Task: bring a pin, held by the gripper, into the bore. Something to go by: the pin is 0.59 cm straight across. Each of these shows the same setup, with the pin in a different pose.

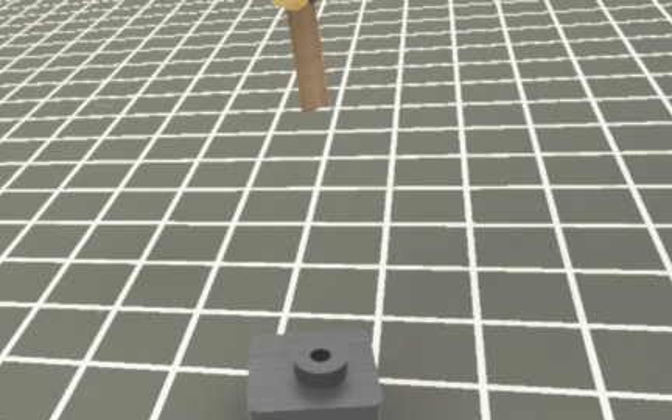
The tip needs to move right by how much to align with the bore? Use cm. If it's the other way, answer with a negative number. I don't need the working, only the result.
0.13
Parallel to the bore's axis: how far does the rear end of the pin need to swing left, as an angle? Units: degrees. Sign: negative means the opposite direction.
-9.1
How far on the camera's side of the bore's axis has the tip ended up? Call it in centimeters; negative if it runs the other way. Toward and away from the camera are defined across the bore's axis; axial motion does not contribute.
-0.06
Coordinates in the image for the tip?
(315, 109)

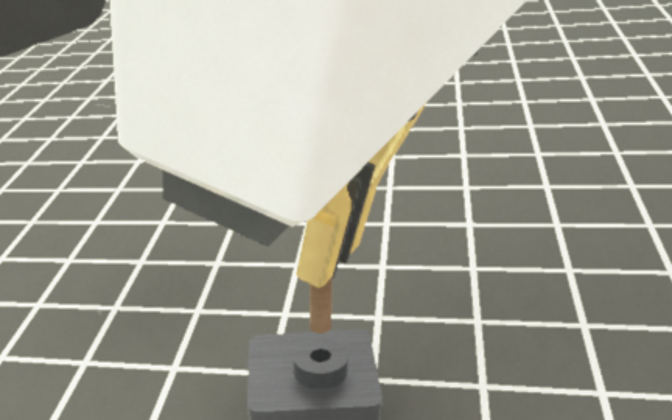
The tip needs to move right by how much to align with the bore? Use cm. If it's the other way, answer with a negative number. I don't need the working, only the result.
0.00
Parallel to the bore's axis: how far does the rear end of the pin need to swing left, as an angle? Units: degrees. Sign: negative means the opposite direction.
0.0
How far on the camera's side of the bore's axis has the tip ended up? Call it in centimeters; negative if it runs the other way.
0.00
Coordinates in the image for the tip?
(320, 327)

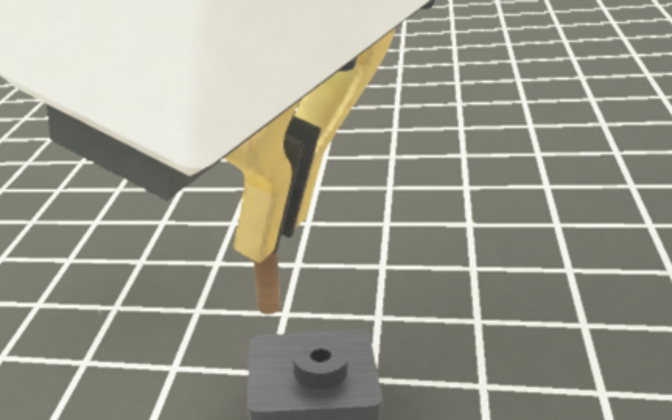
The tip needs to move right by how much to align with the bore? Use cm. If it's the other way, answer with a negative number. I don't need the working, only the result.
1.35
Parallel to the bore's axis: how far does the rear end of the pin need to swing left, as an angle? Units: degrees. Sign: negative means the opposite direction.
-0.3
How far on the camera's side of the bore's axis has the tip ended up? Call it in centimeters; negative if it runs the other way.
0.71
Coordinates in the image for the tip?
(269, 308)

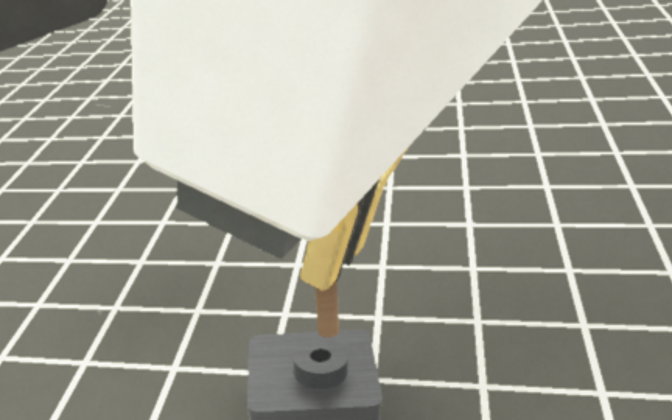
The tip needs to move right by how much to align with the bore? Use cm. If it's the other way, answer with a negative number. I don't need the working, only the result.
-0.22
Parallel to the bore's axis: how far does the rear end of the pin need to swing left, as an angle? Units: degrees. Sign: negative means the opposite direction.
-3.5
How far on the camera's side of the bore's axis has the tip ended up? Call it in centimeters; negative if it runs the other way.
0.10
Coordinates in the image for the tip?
(328, 332)

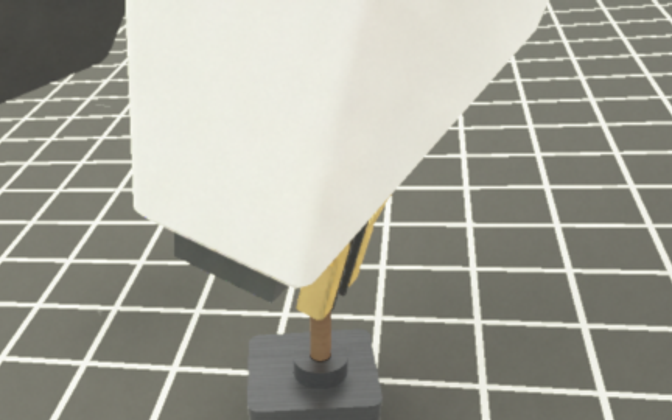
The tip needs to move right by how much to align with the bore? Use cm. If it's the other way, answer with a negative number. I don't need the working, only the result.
0.00
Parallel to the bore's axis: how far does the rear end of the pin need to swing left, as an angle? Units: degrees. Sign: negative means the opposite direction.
-0.2
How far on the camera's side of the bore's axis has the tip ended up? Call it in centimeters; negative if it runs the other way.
0.00
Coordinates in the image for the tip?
(320, 354)

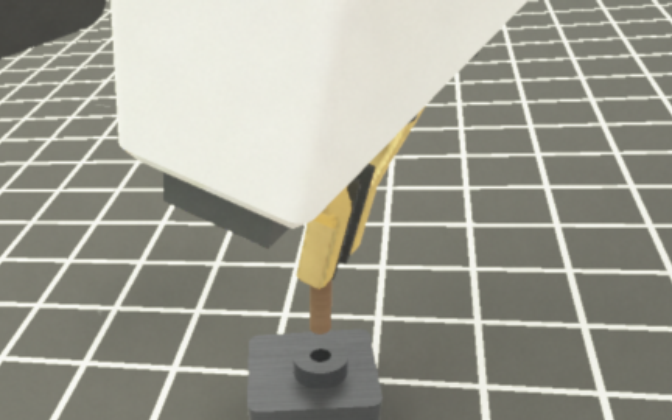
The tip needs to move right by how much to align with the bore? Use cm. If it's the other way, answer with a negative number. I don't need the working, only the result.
0.01
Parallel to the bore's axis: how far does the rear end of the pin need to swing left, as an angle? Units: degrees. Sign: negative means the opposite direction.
0.4
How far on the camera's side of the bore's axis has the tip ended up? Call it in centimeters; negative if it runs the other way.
-0.01
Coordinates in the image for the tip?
(320, 328)

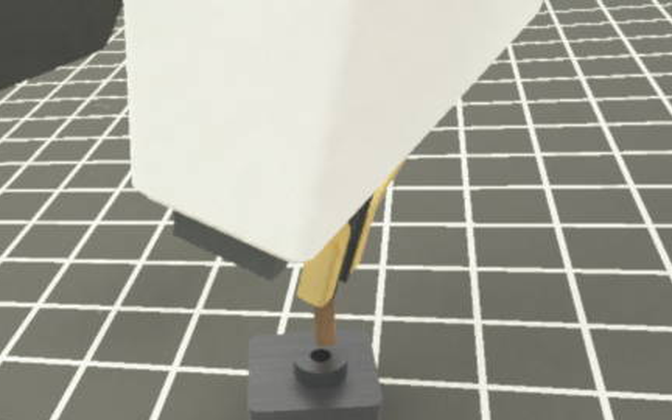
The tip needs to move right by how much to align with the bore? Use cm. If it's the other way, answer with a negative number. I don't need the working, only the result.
-0.15
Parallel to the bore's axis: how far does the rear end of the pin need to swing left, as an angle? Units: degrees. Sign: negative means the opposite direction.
-3.3
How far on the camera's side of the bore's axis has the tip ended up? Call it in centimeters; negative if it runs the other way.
-0.26
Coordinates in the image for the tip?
(325, 341)

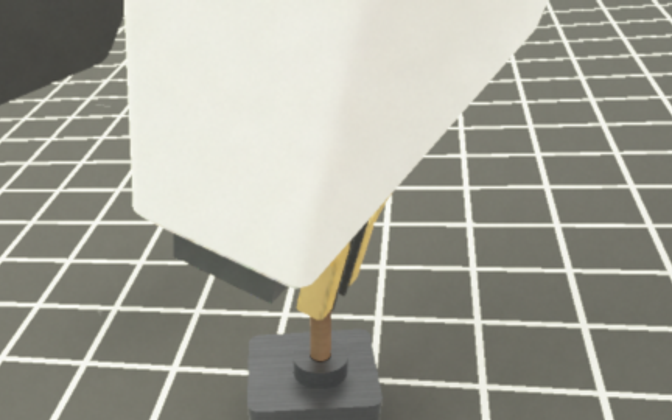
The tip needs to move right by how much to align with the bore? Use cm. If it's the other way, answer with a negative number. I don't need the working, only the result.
0.00
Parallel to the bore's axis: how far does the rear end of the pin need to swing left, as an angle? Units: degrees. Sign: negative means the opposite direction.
0.0
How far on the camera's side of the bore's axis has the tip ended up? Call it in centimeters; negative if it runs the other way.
0.00
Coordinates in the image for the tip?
(320, 354)
